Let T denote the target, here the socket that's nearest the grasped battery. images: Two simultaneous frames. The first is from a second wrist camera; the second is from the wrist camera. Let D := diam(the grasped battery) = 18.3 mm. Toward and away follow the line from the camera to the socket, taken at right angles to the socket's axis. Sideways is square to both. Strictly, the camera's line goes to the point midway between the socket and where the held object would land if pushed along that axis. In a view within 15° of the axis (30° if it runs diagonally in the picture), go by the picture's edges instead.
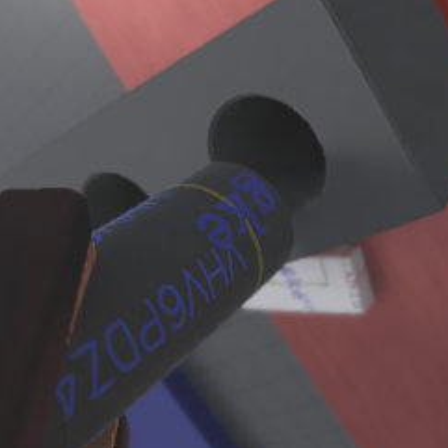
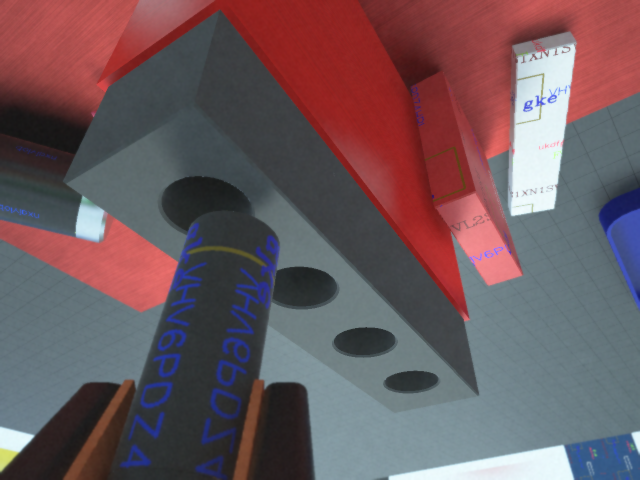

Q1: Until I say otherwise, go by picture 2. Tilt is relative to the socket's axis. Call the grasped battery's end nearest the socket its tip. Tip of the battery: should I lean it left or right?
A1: Left.
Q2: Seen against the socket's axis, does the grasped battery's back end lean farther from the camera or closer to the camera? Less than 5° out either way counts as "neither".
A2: neither
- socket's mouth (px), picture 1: (265, 159)
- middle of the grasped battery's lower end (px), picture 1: (236, 222)
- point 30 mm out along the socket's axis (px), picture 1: (133, 259)
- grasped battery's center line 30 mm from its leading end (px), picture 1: (97, 326)
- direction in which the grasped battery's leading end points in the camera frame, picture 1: [0.50, -0.25, 0.83]
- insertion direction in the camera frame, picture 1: [0.52, -0.31, 0.80]
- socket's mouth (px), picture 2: (206, 210)
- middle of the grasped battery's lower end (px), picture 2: (235, 240)
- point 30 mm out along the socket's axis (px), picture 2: (180, 341)
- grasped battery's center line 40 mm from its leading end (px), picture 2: (184, 448)
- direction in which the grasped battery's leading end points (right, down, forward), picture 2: [0.07, -0.76, 0.64]
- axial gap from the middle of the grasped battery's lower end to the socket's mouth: 8 mm
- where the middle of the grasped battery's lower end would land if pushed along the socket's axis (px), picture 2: (239, 212)
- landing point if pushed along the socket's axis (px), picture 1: (263, 199)
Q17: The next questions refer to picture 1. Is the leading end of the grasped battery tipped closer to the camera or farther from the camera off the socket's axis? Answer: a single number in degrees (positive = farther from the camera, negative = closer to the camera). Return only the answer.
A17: 4
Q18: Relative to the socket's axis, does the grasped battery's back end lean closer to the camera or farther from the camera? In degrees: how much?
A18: closer, 4°
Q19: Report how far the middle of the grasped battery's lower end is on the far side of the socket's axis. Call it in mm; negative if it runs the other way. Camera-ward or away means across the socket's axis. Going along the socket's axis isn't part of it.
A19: 5
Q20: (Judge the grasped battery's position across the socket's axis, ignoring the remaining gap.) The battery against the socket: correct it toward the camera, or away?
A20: toward the camera
